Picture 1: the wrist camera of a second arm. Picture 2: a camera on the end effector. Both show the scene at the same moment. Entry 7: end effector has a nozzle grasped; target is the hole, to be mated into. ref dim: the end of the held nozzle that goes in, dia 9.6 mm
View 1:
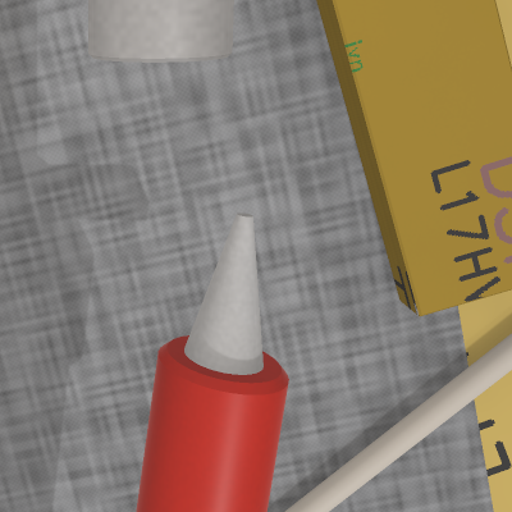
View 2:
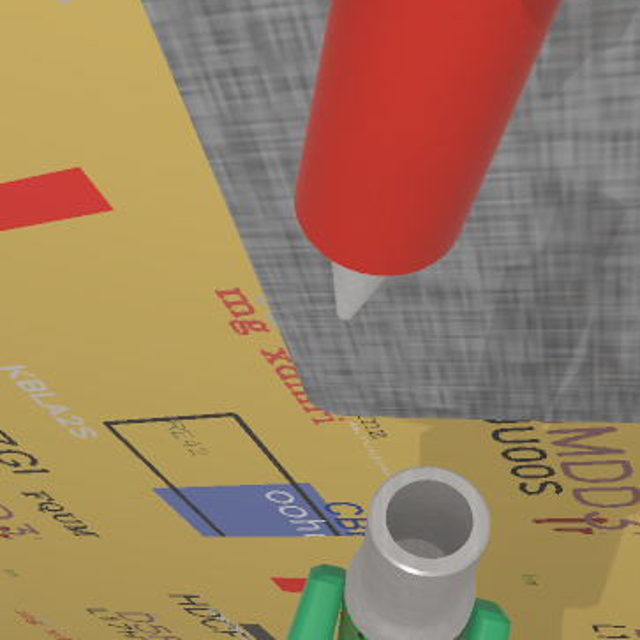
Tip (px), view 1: (245, 214)
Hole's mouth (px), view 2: (429, 518)
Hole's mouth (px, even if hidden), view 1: (158, 56)
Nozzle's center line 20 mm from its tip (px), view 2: (380, 199)
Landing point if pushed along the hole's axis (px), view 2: (337, 405)
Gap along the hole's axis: 20.8 mm

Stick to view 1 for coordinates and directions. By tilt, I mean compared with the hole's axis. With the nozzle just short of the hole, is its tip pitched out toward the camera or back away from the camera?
Back away from the camera

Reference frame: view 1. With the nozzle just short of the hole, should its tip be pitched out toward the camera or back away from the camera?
Out toward the camera

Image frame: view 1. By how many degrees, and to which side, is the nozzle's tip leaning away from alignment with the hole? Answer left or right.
6 degrees, right

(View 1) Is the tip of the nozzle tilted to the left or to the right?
The tip is tilted to the right.
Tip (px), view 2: (345, 312)
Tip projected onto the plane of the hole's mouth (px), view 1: (251, 43)

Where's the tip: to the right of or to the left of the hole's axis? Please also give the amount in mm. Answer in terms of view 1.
9.6 mm right
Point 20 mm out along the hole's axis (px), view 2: (451, 441)

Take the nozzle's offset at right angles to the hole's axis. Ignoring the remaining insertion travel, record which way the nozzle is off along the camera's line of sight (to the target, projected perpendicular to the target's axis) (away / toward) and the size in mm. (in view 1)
Away, 16.0 mm
